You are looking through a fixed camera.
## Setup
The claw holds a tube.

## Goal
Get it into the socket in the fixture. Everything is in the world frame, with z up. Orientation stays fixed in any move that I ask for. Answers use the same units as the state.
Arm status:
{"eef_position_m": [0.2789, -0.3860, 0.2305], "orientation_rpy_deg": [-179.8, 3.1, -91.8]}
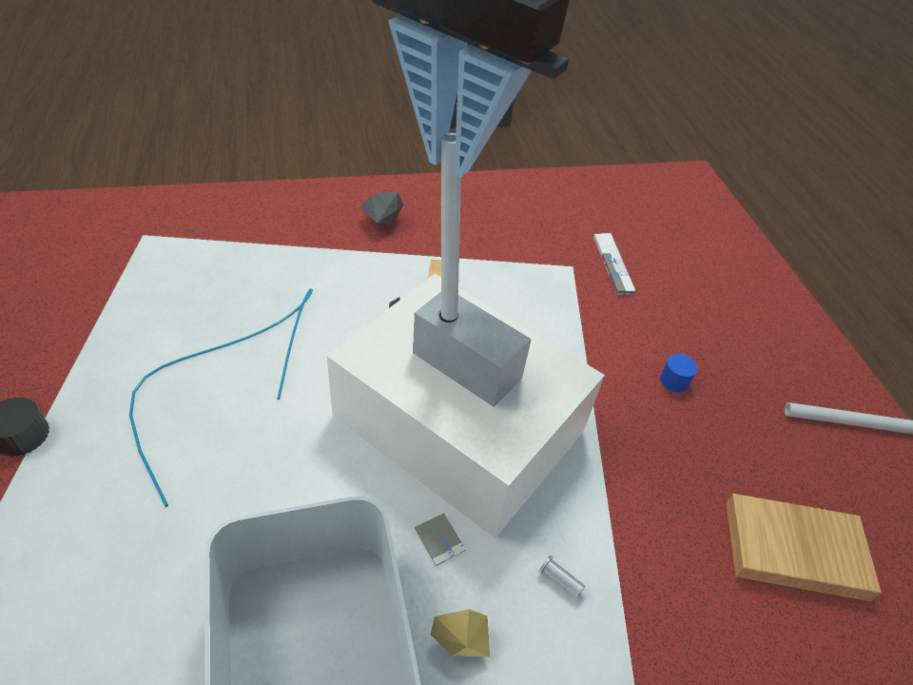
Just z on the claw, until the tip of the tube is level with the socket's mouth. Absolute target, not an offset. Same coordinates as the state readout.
[0.2789, -0.3860, 0.2284]
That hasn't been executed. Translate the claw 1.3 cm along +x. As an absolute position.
[0.2919, -0.3860, 0.2305]
